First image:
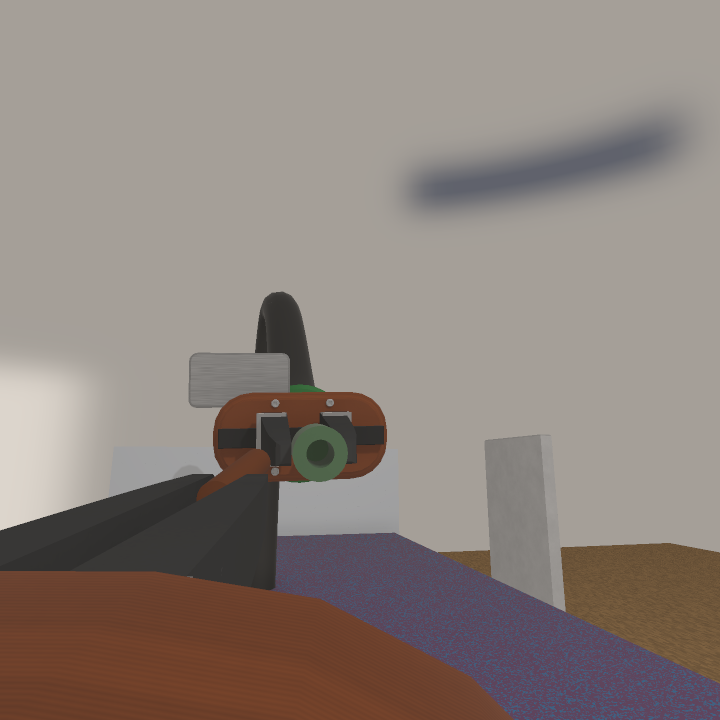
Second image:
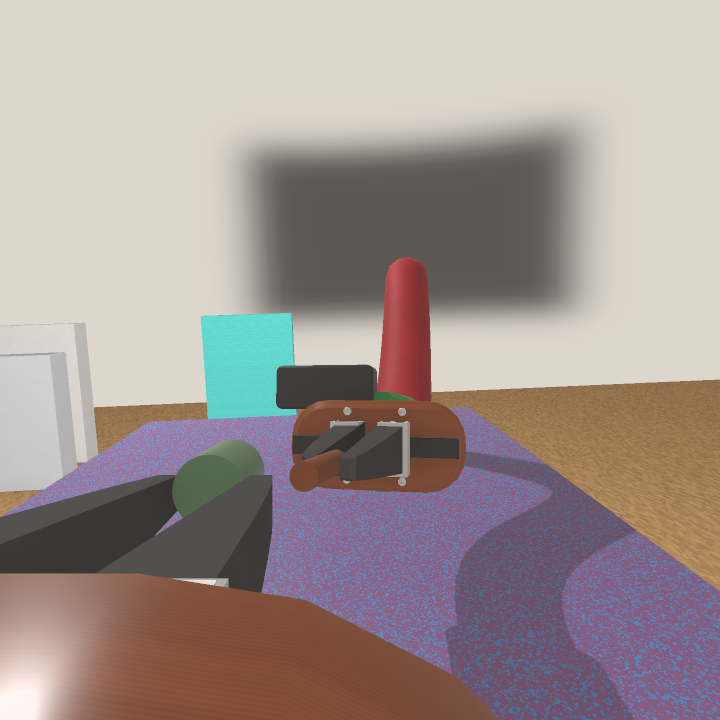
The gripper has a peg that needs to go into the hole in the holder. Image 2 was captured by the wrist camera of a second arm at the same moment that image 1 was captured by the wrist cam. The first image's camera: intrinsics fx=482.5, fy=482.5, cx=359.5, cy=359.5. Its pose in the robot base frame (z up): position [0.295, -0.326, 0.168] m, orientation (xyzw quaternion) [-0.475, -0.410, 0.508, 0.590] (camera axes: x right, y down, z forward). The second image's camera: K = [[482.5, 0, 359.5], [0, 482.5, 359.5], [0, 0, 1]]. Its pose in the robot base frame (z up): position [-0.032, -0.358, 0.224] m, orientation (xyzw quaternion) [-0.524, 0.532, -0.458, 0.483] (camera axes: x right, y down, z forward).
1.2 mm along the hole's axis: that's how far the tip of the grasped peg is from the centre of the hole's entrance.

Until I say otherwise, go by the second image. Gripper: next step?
Swing the peg's tail end 11° left and 5° up in the image, pivoting on its leading end. Shift the peg 22.4 mm left and 2.3 mm up in the image. Then push it straight in.
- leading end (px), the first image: x=256, y=462
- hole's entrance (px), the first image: x=320, y=453
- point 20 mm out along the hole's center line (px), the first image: x=325, y=459
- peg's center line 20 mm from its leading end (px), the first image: x=241, y=476
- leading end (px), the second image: x=303, y=476
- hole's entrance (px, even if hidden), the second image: x=233, y=470
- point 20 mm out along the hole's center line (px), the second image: x=247, y=457
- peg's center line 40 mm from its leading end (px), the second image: x=333, y=462
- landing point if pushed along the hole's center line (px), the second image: x=303, y=477
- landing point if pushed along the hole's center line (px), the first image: x=256, y=462
